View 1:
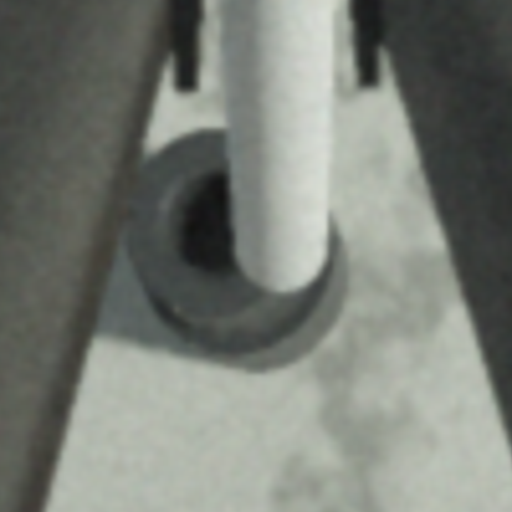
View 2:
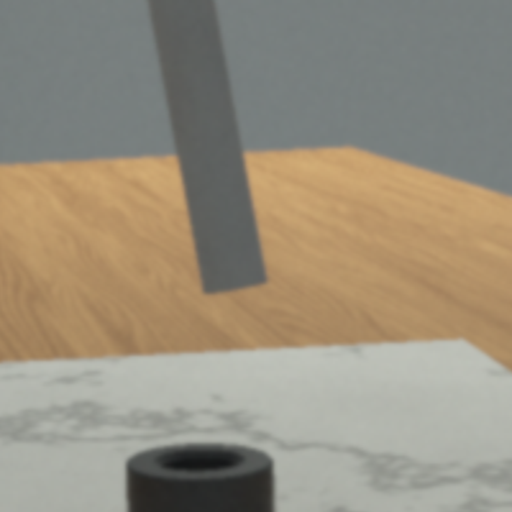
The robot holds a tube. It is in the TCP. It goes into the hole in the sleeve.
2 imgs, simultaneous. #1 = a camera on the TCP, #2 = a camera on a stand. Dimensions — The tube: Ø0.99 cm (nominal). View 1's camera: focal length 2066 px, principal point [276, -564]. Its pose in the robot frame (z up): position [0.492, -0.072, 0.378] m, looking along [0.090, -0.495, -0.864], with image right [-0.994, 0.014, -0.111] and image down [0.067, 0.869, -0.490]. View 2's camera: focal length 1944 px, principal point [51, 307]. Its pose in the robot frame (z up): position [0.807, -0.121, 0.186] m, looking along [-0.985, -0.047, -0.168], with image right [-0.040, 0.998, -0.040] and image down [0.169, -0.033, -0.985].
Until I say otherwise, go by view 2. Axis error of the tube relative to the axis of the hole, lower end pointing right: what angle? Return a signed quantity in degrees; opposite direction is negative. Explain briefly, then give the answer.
Lower end at [235, 288]
30 mm back along its center line: [198, 91]
If it were straight, that would be at [230, 88]
The difference has a component of 32.4 px left
At about 6.75 px/mm, that's 32.4 / 6.75 = 4.8 mm
Its rear end leans asin(4.8 / 30) = 9° that way, so its lower end points right
Answer: 9
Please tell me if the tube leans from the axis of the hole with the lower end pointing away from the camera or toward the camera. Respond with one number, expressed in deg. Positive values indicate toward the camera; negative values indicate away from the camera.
6
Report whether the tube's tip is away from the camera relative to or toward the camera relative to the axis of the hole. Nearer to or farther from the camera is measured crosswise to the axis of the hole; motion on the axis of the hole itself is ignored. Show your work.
Lower end at [235, 288], hole at [199, 460]
Gap along the axis ≈ 23.6 mm
Pushed straight in, it lands at [239, 441]
Its miss has a component of 18.0 px away from the camera
Scale that way ≈ 1.62 px/mm
Offset = 18.0 / 1.62 = 11.1 mm
Answer: Away
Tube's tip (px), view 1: [280, 244]
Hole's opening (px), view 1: [212, 219]
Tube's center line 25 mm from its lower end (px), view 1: [279, 164]
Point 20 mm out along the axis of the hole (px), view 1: [188, 191]
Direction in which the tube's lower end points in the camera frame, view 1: [0.01, 0.62, 0.78]
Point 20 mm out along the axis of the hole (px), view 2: [195, 326]
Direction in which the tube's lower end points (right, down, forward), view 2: [0.19, 0.98, 0.06]
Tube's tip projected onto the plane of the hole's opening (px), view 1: [302, 274]
